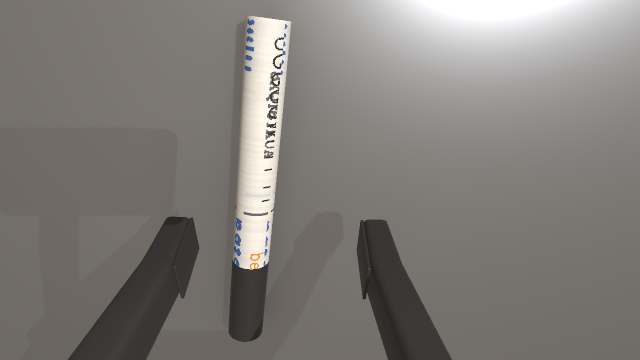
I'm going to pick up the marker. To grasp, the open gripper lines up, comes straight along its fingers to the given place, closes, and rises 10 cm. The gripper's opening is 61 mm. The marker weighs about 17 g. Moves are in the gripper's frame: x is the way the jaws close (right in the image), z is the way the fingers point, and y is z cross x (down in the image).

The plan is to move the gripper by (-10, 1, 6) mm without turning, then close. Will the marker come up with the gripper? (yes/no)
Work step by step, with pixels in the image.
Open fingertips: (174, 223) and (331, 225)
Their height above the table: 21 mm
Way in: clear.
Between the pads: nothing. They close 3 mm short of it.
Answer: no
